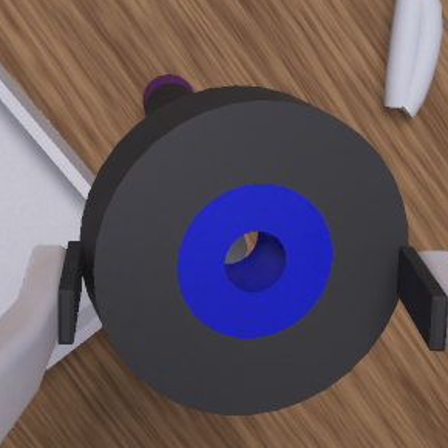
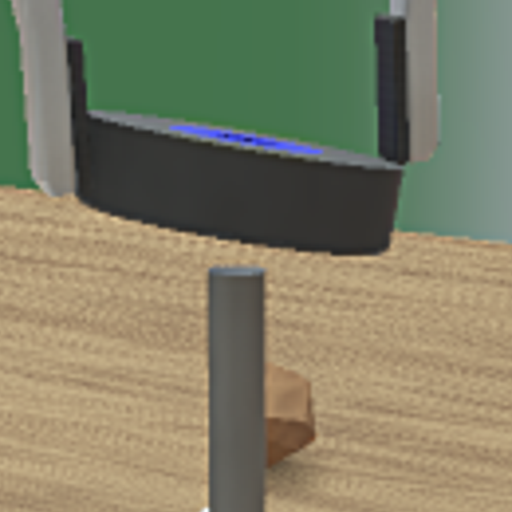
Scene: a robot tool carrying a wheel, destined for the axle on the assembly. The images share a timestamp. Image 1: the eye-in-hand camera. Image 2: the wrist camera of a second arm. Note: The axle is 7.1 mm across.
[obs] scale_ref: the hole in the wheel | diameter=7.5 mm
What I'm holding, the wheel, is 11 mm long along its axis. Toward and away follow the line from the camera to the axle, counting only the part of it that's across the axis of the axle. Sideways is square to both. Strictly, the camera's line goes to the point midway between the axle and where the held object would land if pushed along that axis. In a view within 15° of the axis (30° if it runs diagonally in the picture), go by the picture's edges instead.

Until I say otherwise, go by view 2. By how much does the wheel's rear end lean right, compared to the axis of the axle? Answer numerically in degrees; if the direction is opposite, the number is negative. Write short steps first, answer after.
Leading end at (232, 226)
10 mm back along its center line: (245, 143)
If it were straight, that would be at (231, 142)
The difference has a component of 13.8 px right
At about 8.39 px/mm, that's 13.8 / 8.39 = 1.6 mm
Its rear end leans asin(1.6 / 10) = 9° that way, so its leading end points left
Answer: +9
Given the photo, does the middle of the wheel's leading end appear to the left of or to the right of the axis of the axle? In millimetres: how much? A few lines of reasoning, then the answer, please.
Leading end at (232, 226), axle at (236, 270)
Gap along the axis ≈ 4.7 mm
Pushed straight on, it lands at (232, 265)
Its miss has a component of 4.2 px left
Scale that way ≈ 8.32 px/mm
Offset = 4.2 / 8.32 = 0.5 mm
Answer: 0.5 mm left
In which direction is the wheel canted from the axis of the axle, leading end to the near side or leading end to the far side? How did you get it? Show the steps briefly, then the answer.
If it were straight, the wheel would be seen about 81° from end-on
It's seen about 85° from end-on
Its rear end leans 85 - 81 = 4° to the far side, so its leading end points to the near side
Answer: Near side
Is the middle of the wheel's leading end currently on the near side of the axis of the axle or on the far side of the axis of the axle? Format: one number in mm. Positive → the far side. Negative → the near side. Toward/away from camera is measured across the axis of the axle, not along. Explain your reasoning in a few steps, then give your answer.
View 2: leading end at (232, 226), axle at (236, 270)
View 1: leading end at (229, 235), axle at (219, 248)
Let g be the gap along the axis, d the offset away from view 2's camera, and s the offset to the right in view 2
s ≈ -0.5 mm
In view 2 it looks 5.2 mm out along the axis: 0.98 g + 0.17 d = 5.2
In view 1 it looks -1.2 mm out along the axis: 0.33 g - 0.74 d + 0.59 s = -1.2
Solving: g = 4.7 mm, d = 3.3 mm
Answer: +3.3
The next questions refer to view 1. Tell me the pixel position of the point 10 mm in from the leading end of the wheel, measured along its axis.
(254, 260)
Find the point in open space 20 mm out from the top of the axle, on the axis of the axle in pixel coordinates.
(239, 305)
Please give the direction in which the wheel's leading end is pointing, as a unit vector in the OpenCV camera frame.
[-0.20, -0.20, 0.96]
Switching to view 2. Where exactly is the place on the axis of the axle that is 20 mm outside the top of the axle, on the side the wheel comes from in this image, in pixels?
(235, 100)
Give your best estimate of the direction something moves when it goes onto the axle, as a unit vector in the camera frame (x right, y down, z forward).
[-0.01, 0.96, 0.29]
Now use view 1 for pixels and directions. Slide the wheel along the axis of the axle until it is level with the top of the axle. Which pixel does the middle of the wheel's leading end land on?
(225, 224)
